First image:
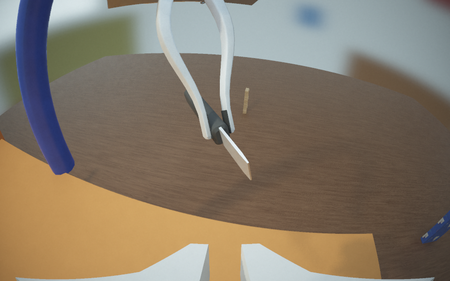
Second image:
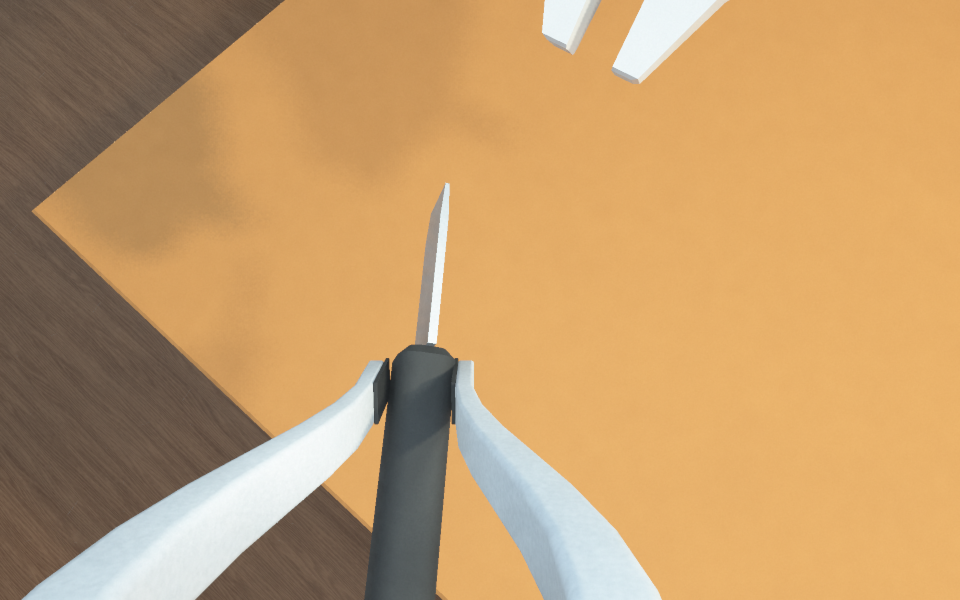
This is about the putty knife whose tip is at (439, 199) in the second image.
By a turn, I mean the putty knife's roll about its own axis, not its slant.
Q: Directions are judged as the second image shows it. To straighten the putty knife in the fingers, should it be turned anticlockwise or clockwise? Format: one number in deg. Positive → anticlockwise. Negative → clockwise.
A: 16
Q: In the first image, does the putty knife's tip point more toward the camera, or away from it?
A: toward
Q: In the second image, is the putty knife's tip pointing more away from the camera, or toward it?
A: away
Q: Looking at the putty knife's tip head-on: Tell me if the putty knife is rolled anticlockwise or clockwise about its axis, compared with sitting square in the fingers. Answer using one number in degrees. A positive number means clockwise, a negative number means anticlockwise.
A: -16
